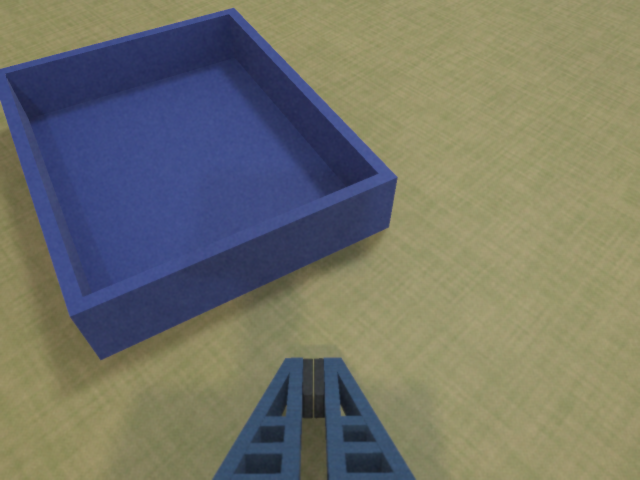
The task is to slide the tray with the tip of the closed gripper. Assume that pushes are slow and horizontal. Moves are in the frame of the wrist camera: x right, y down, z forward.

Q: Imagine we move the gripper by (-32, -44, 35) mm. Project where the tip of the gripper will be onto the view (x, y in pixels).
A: (213, 203)

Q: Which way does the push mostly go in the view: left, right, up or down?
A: up

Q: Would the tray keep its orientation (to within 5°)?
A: Yes

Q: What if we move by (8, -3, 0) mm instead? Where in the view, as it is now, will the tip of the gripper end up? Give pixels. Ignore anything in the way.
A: (347, 356)

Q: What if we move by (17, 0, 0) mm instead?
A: (380, 369)

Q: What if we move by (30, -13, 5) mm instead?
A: (432, 316)
